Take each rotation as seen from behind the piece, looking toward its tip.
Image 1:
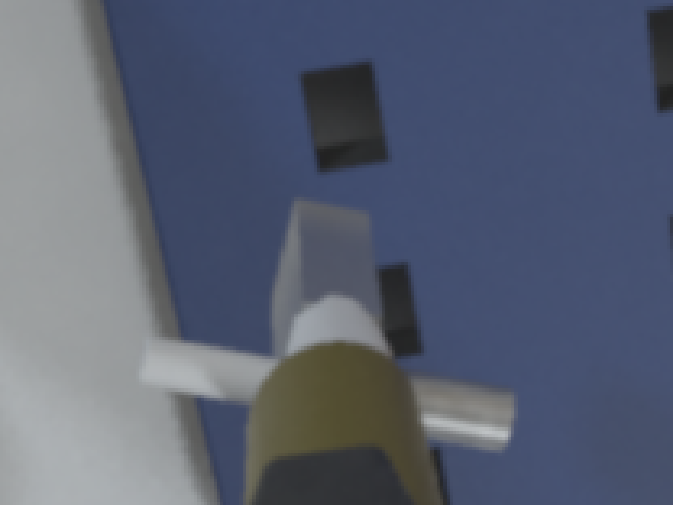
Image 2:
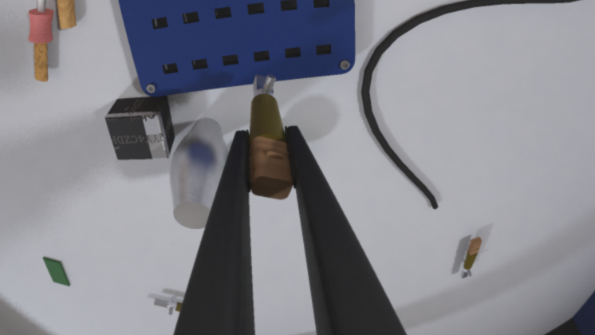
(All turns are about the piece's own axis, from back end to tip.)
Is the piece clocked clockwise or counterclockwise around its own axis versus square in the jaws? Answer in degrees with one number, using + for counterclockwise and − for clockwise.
-21
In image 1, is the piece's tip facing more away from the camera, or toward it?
Away
